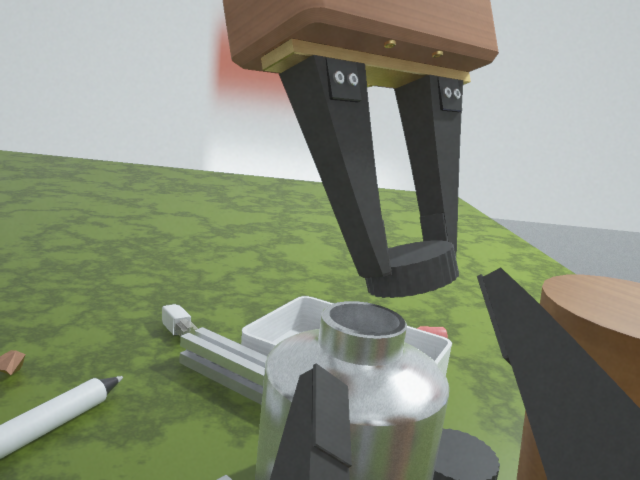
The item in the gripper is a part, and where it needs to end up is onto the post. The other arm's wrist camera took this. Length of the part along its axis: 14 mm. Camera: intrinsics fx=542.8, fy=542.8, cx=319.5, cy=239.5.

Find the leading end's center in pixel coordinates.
(412, 281)

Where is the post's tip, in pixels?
(364, 317)

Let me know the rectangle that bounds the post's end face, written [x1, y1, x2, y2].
[323, 301, 405, 335]

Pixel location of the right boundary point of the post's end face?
(405, 324)

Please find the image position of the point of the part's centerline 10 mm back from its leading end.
(408, 261)

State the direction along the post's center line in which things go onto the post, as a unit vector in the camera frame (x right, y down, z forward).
[-0.11, 0.96, 0.26]

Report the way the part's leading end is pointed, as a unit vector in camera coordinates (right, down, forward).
[0.23, 0.96, 0.17]

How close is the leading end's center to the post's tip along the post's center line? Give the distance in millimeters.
12.0 mm

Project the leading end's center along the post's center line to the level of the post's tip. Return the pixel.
(408, 305)

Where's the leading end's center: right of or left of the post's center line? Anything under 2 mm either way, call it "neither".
Right

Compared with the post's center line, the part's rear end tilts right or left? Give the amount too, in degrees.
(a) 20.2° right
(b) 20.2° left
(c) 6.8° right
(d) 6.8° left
b

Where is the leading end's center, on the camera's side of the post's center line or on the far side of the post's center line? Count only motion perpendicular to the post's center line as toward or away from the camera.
Far side

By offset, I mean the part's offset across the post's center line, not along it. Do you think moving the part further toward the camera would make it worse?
No

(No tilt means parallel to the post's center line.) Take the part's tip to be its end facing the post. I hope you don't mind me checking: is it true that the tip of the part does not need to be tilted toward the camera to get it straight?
Yes

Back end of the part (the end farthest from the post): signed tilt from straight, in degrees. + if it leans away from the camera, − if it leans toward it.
2.0°
